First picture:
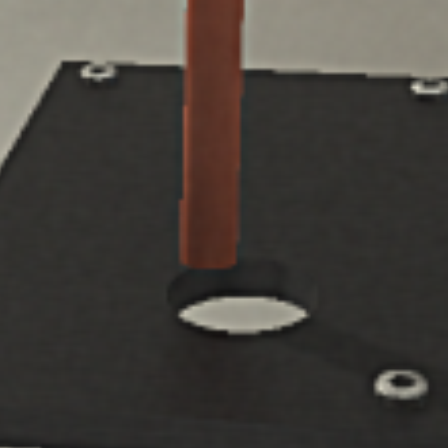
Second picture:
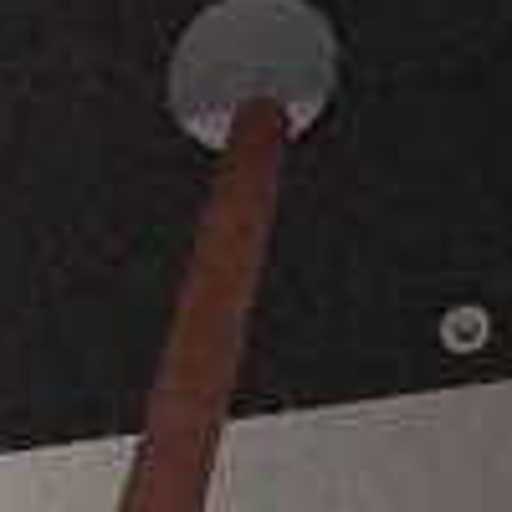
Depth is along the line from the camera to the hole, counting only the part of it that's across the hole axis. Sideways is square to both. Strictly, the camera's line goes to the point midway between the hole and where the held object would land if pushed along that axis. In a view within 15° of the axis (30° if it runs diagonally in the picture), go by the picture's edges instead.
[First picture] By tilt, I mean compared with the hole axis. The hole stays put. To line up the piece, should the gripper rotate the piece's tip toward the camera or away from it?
Rotate the tip 10° away from the camera.
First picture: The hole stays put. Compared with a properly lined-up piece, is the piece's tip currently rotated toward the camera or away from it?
The tip is rotated 10° toward the camera.
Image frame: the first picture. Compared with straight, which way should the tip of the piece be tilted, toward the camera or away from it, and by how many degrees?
Away from the camera, 10°
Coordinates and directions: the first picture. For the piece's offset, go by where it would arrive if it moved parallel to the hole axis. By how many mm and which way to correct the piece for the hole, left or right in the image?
3.1 mm right
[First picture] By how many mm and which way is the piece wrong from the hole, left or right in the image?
3.1 mm left
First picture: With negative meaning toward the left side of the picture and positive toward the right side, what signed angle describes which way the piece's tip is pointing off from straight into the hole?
-2°
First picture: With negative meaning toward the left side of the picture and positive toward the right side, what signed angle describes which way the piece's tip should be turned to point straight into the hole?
+2°
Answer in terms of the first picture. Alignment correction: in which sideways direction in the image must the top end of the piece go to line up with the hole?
Left
